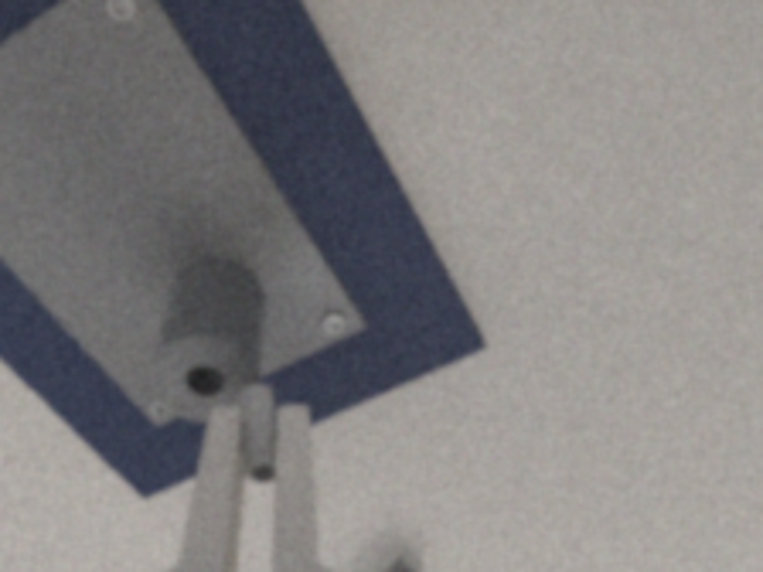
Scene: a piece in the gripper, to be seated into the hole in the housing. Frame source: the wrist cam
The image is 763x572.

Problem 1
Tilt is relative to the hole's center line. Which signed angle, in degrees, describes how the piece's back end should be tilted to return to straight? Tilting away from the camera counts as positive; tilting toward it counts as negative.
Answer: -6.5°
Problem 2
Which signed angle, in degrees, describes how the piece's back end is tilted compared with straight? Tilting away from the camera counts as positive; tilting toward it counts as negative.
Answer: +6.5°
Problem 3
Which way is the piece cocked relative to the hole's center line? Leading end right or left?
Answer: left
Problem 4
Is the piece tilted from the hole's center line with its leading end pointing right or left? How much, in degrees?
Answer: 7.5° left
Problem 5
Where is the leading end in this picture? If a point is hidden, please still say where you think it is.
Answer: x=256, y=395
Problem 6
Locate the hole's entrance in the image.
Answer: x=205, y=381
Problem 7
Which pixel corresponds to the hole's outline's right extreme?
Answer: x=224, y=383
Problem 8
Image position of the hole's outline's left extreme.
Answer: x=185, y=378
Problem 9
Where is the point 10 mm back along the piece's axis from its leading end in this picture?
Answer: x=260, y=433
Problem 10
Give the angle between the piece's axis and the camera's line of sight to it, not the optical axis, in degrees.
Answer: 46.0
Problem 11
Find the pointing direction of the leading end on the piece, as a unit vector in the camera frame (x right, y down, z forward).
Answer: [-0.11, -0.77, 0.63]
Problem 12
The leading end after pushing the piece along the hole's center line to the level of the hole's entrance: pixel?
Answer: x=257, y=387
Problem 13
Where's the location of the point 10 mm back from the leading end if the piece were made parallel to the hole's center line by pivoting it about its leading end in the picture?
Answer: x=253, y=428
